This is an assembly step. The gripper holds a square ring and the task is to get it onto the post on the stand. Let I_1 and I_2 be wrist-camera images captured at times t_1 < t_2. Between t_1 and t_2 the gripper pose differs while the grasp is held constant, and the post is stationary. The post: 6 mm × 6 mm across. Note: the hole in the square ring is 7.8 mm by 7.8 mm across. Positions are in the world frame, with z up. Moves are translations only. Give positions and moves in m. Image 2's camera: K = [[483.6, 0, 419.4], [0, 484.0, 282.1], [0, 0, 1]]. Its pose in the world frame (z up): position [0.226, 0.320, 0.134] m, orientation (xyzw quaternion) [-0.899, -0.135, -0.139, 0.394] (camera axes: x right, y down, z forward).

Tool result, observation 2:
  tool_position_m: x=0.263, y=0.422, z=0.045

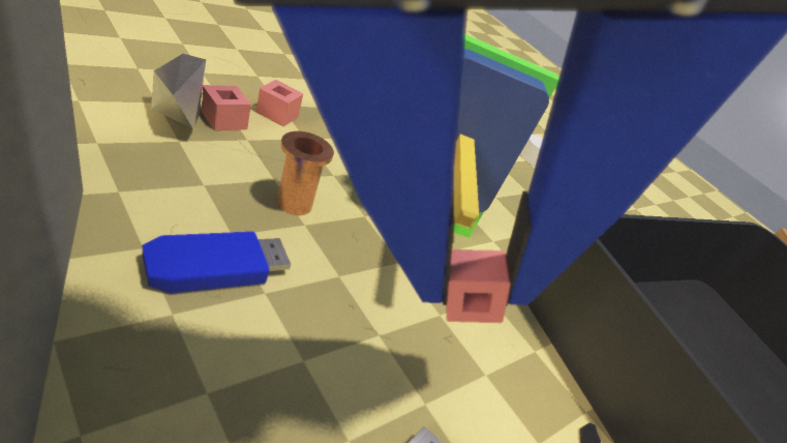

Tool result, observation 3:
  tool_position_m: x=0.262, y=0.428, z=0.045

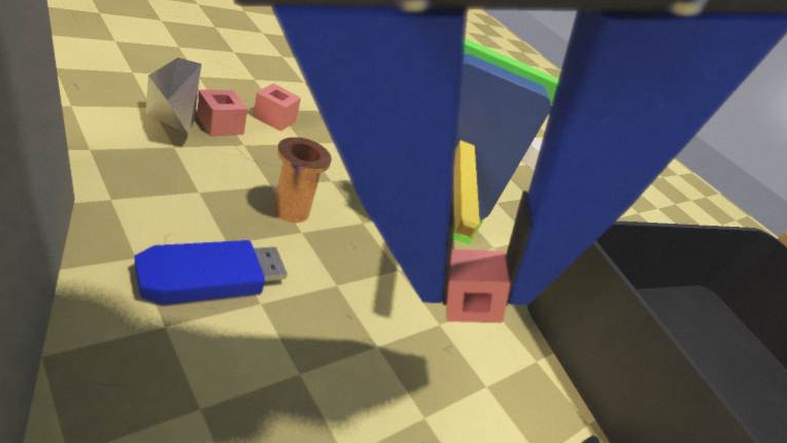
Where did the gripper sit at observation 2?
x=0.263, y=0.422, z=0.045

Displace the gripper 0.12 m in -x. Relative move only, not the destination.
x=-0.120, y=0.000, z=0.000
